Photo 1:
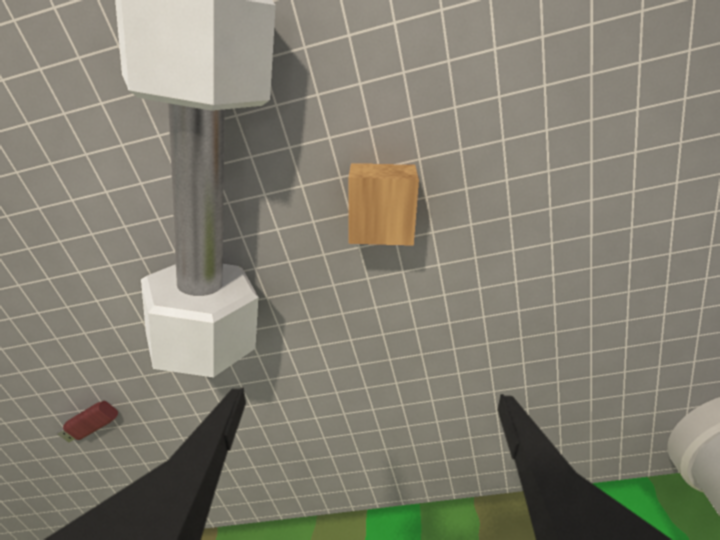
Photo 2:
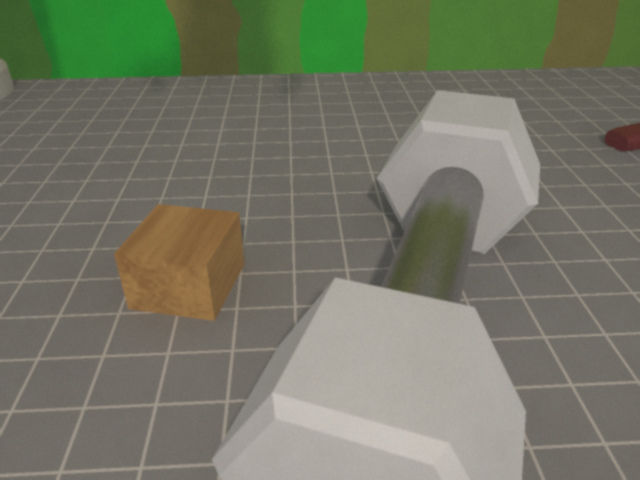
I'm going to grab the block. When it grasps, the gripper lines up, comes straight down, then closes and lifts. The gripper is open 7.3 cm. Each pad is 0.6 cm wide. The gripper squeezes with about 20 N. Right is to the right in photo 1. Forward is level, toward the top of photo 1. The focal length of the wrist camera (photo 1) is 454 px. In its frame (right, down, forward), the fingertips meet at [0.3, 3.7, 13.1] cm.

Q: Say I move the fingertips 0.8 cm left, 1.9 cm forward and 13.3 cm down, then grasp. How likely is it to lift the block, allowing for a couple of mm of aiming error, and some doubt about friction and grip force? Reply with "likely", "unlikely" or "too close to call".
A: likely
